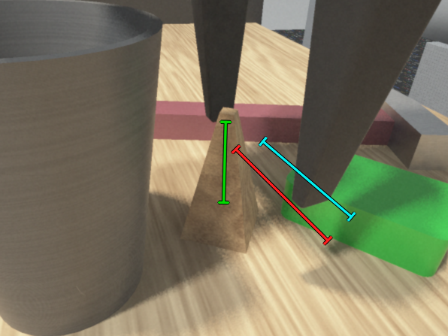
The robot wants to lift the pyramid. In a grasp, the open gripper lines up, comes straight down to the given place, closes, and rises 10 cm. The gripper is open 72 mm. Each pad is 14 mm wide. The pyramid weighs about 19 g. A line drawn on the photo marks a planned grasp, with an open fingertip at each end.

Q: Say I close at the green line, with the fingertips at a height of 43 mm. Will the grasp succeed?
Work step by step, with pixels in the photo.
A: Open fingertips: (223, 202) and (225, 121)
Way in: clear.
The fingers overlap it by 22 mm from their tips.
Width at the pads: 18 mm
Once gripped, the pads press on it about 15° from head-on.
Weight: about 19 g
Center of mass: (223, 194), 0 mm horizontally from the middle of where it's gripped
The pads can hold that.
Answer: Yes.
